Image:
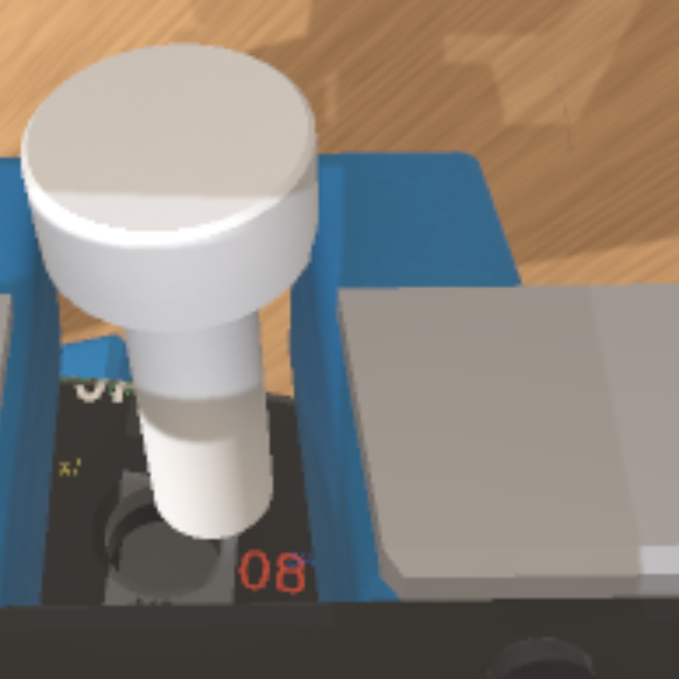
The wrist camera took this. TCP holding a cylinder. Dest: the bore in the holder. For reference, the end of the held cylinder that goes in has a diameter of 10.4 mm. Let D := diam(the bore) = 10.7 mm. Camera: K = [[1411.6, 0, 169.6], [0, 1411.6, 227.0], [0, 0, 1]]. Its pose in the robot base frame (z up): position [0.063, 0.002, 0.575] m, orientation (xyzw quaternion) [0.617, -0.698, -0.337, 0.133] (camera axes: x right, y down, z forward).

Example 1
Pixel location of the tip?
[213, 487]

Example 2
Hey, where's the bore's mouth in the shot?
[164, 530]

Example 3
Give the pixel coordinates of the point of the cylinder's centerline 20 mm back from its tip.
[193, 338]

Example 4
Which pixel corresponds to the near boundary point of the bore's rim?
[163, 586]

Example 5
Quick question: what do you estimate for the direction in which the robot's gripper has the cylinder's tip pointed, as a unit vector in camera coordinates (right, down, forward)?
[0.10, 0.71, 0.70]

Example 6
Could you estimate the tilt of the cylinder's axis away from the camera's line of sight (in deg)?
35°

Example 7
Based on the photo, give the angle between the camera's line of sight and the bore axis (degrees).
27°

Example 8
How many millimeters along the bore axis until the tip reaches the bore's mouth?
5.9 mm

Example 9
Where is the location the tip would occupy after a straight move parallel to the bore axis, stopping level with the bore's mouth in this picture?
[212, 519]

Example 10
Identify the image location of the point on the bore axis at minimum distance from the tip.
[163, 498]

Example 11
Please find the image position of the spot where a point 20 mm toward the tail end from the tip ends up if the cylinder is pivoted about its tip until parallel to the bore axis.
[216, 357]

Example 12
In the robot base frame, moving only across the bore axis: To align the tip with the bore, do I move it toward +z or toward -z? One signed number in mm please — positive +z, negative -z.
2.0

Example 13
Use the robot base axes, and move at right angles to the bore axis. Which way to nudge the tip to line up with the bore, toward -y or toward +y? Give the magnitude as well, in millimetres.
+y, 4.0 mm

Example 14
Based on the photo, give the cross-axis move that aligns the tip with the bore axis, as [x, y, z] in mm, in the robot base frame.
[0.6, 4.0, 2.0]

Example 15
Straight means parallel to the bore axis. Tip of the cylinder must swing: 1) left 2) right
1

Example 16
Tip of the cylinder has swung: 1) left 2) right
2

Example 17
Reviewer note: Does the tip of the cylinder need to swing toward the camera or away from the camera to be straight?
The tip needs to swing 6° away from the camera.

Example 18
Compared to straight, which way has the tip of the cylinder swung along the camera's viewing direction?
Toward the camera

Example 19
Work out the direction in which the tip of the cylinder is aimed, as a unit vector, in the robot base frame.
[-0.99, 0.13, -0.09]

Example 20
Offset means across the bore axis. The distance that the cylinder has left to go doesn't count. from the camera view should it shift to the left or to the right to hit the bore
to the left

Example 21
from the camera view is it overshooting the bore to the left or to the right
to the right

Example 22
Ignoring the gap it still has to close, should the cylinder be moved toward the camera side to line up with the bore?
Yes

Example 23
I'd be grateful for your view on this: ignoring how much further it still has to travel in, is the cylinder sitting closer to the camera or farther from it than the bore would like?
farther
